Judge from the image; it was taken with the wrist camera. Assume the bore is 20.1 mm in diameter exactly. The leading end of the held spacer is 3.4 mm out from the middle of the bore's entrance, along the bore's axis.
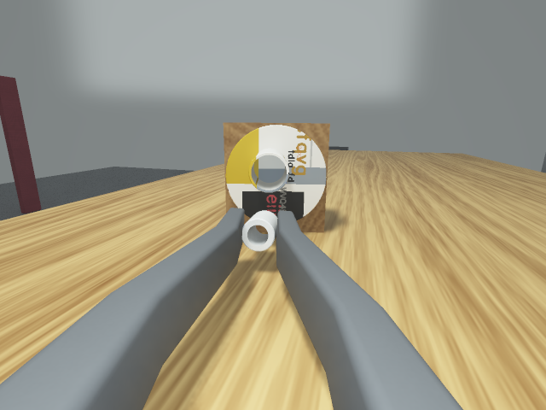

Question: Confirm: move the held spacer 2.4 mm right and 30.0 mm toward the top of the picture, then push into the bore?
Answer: Not yet. Swing the held spacer's tail end 7.3 degrees right and 5.8 degrees toward the bottom of the picture, pivoting on its leading end. Then make that move, and guide it straight in.

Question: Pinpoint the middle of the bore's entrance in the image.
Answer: [268, 172]

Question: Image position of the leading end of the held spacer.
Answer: [264, 225]

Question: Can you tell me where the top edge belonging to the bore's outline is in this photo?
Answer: [268, 154]

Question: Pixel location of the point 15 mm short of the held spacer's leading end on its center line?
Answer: [260, 231]

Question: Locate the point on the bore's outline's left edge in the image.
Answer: [251, 172]

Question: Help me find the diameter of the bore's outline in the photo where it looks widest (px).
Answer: 36

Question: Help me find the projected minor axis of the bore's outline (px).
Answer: 35

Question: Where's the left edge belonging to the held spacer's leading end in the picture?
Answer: [250, 224]

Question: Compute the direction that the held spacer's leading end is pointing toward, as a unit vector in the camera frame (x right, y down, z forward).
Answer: [0.13, -0.15, 0.98]

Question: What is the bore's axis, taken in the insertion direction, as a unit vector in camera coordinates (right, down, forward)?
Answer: [0.00, -0.25, 0.97]

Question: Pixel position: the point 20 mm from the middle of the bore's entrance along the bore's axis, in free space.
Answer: [268, 178]

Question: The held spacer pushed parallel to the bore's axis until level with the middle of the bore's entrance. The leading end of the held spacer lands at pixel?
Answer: [265, 223]
